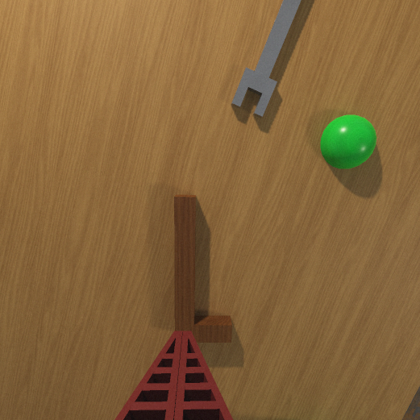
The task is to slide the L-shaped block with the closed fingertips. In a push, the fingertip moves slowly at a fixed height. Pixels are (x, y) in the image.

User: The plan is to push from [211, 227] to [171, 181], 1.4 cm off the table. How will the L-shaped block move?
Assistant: It slides, and turns counterclockwise by about 10° (seen from above).
